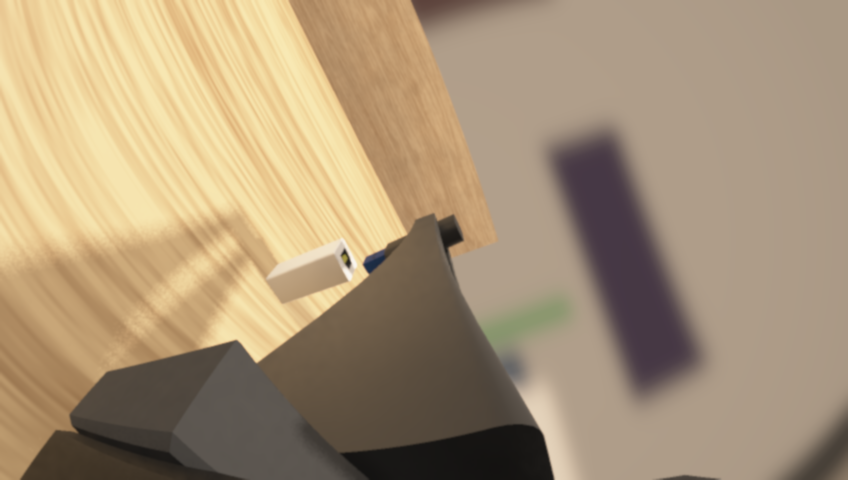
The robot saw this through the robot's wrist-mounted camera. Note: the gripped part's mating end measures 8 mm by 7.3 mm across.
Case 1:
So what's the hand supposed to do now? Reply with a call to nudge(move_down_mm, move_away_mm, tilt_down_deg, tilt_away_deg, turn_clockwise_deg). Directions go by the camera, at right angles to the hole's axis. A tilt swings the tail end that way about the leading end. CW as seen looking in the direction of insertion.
nudge(-6.8, -2.9, 4, 3, -1)
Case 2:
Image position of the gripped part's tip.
(367, 267)
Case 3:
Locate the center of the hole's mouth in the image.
(346, 258)
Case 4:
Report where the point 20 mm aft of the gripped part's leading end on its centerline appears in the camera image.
(406, 250)
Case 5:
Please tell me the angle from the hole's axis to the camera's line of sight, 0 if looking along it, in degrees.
67
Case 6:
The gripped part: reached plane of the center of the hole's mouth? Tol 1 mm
No
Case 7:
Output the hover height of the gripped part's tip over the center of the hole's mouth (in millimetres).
7.2
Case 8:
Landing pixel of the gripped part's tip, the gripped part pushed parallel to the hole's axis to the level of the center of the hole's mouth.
(353, 272)
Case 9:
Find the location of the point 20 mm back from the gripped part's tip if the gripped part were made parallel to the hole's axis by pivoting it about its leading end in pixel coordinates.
(407, 252)
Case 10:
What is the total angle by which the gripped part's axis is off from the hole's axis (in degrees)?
5
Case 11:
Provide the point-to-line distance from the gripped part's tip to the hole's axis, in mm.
7.4
